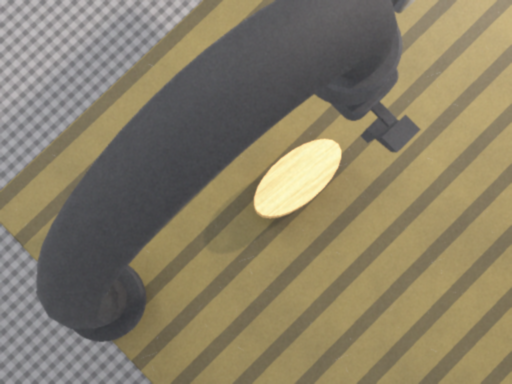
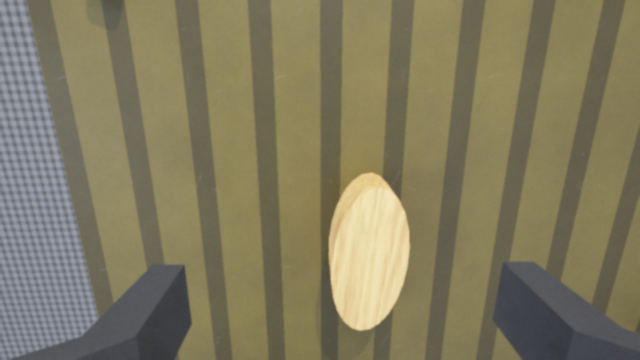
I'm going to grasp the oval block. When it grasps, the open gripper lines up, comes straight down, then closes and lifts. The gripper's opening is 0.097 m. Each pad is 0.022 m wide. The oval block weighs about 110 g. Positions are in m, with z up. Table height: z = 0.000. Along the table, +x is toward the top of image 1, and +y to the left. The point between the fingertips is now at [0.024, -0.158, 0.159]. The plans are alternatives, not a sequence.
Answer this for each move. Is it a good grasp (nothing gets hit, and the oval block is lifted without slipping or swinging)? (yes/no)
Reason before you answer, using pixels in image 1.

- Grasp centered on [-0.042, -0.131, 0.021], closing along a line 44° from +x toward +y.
Open fingertips: [263, 148] and [324, 211]
Their height above the table: 0.021 m
Way in: clear.
The fingers overlap it by 0.016 m from their tips.
Width at the pads: 0.053 m
Once gripped, the pads press on it head-on.
Weight: about 110 g
Center of mass: [296, 179], 0.003 m horizontally from the middle of where it's gripped
The pads can hold that.
Answer: yes

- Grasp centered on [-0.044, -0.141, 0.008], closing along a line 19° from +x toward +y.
Open fingertips: [287, 142] and [315, 223]
Their height above the table: 0.008 m
Way in: clear.
The fingers overlap it by 0.029 m from their tips.
Width at the pads: 0.059 m
Once gripped, the pads press on it about 10° from head-on.
Weight: about 110 g
Center of mass: [296, 179], 0.005 m horizontally from the middle of where it's gripped
The pads can hold that.
Answer: yes

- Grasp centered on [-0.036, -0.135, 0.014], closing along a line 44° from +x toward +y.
Open fingertips: [266, 144] and [327, 206]
Their height above the table: 0.014 m
Way in: clear.
The fingers overlap it by 0.023 m from their tips.
Width at the pads: 0.054 m
Once gripped, the pads press on it head-on.
Weight: about 110 g
Center of mass: [296, 179], 0.004 m horizontally from the middle of where it's gripped
The pads can hold that.
Answer: yes
